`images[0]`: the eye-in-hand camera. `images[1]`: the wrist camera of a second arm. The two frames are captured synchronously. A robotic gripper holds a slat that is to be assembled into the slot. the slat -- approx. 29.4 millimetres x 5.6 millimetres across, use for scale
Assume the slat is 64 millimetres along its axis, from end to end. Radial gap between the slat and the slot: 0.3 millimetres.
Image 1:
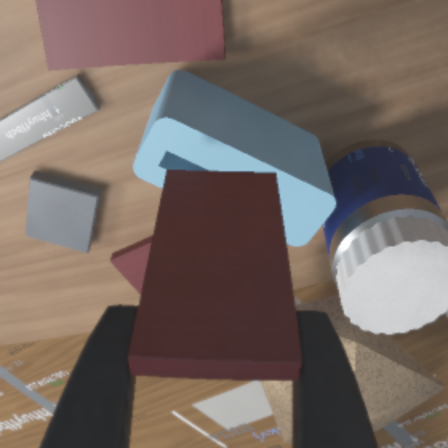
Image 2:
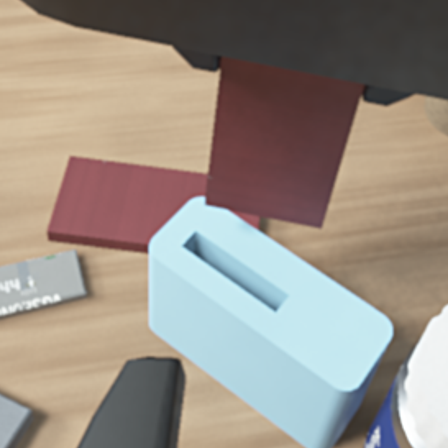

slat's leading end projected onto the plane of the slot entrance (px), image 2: [258, 242]
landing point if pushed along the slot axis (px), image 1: [222, 151]
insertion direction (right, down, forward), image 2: [-0.10, 0.68, 0.73]
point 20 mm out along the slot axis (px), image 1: [202, 217]
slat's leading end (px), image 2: [264, 208]
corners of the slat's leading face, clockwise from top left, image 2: [208, 188], [323, 211], [321, 229], [203, 206]
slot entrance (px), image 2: [234, 270]
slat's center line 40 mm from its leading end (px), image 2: [286, 99]
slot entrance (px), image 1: [206, 178]
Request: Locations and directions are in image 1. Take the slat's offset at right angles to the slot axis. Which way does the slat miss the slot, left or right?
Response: right
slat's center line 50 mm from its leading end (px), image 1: [216, 314]
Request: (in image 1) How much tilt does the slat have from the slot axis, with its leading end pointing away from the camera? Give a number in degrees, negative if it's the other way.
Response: 1
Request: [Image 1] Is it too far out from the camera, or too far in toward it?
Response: Too far in toward the camera, 9.7 mm.
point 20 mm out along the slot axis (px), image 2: [241, 226]
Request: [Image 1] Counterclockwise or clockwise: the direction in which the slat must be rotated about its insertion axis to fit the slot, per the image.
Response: clockwise
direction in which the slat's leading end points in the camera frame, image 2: [-0.12, 0.69, 0.72]
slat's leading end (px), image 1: [221, 179]
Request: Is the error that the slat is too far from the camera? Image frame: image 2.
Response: Yes
